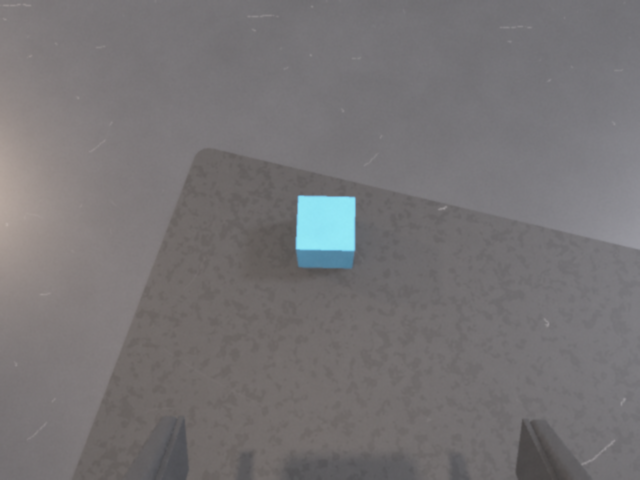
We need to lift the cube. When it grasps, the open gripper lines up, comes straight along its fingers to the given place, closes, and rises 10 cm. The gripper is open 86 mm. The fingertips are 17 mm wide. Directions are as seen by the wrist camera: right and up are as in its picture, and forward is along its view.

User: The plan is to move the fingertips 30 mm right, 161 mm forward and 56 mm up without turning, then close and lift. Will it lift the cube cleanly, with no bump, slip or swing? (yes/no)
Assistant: no

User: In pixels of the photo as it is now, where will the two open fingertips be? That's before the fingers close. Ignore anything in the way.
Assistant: (310, 233) and (475, 234)

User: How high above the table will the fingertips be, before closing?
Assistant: 13 mm

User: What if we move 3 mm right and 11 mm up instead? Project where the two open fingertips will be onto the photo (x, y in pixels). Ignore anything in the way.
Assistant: (199, 399) and (530, 402)

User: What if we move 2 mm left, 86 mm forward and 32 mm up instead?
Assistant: (229, 291) and (444, 292)

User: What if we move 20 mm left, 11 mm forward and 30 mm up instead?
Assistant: (123, 321) and (432, 323)
